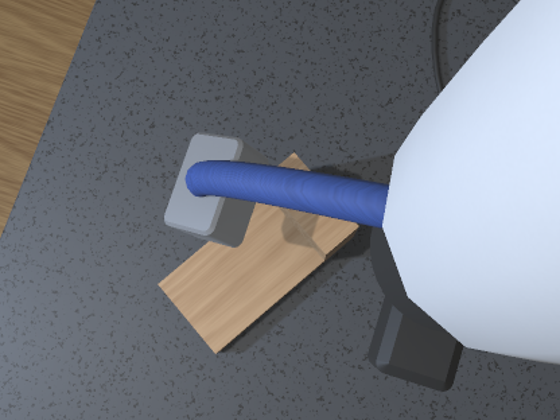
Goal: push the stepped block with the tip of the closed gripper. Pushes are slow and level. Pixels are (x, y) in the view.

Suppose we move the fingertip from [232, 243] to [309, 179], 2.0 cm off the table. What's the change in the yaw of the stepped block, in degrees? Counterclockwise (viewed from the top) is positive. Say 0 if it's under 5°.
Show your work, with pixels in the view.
In the view, it goes mostly right.
The center of mass is at [278, 239].
The push's line passes above the center of mass.
Pushing right, above the center of mass, turns it clockwise.
Answer: -21
